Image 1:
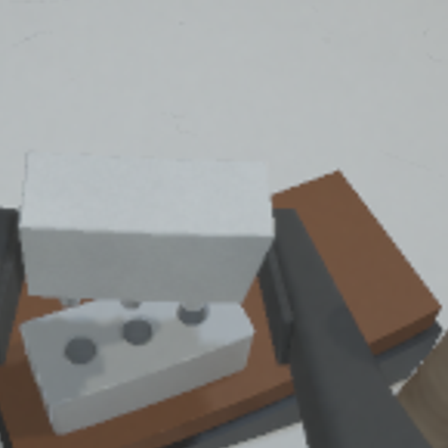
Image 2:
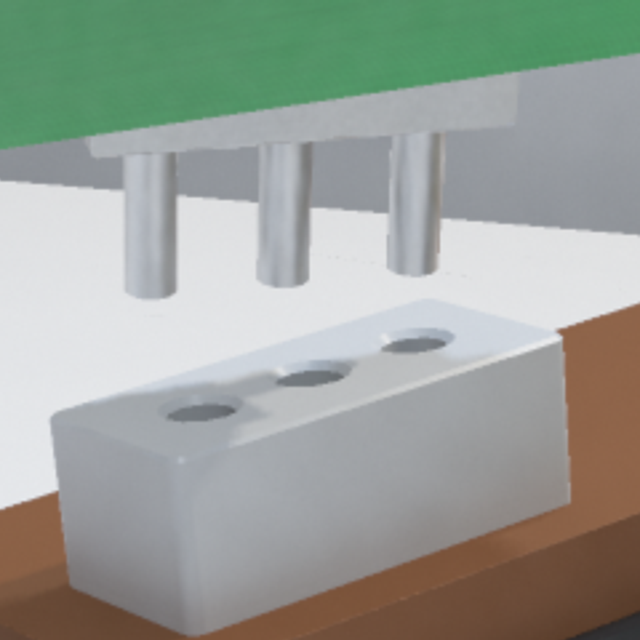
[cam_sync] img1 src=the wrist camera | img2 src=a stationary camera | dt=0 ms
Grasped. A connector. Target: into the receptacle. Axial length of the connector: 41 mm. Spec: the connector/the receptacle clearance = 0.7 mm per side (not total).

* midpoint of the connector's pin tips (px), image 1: (131,298)
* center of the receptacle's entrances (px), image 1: (136,330)
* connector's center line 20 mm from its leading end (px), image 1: (138,255)
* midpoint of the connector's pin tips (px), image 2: (282,277)
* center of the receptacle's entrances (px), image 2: (309,373)
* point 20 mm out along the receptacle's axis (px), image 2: (289,148)
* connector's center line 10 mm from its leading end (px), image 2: (285,169)
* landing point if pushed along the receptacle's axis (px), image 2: (290,368)
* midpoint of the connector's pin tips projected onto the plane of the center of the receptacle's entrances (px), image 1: (131,320)

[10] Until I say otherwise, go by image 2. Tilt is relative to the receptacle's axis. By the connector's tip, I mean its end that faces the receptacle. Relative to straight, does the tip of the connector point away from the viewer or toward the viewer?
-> away

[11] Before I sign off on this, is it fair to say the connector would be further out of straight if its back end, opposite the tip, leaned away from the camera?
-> No

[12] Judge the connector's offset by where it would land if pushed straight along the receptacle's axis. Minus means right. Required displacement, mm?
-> -1.6 mm

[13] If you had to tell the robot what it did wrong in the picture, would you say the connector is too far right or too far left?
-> I'd say it's too far left.

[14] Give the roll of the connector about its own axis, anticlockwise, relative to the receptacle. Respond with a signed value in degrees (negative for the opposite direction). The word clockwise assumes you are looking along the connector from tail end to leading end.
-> -22

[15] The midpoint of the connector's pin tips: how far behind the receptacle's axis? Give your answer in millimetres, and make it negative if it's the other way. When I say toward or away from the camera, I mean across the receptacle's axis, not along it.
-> 2.0

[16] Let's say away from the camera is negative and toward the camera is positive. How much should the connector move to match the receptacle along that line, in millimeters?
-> +2.0 mm

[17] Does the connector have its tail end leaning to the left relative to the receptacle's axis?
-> no

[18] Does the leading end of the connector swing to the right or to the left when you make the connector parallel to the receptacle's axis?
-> right

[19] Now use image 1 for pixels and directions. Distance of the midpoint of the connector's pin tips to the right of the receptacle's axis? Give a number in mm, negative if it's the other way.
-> -1.0

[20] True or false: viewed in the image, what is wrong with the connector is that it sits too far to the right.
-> False
